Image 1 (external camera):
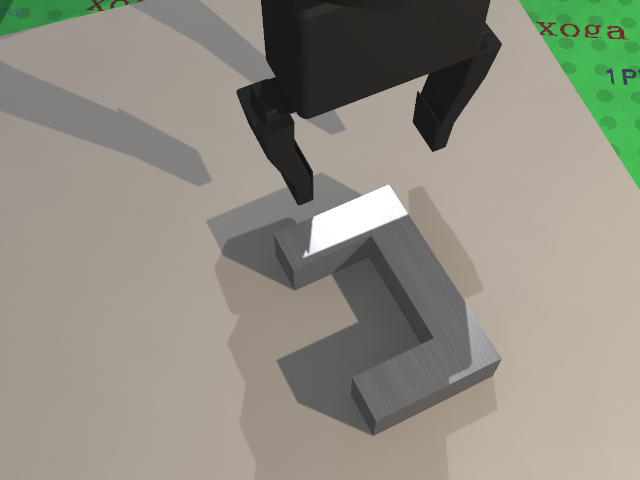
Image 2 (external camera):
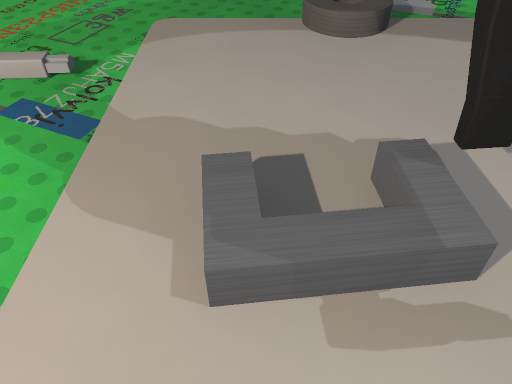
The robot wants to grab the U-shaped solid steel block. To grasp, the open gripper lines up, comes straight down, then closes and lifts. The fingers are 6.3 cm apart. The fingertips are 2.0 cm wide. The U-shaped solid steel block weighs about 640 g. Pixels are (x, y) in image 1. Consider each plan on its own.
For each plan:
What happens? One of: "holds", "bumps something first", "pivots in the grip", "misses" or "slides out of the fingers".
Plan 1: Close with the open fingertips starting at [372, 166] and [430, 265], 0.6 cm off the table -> bumps something first
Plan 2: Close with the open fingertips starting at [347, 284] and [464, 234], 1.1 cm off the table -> holds
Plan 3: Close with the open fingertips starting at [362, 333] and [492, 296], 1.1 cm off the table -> holds
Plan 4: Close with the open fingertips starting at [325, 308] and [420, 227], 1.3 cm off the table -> holds
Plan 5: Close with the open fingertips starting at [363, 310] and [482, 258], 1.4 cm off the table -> holds
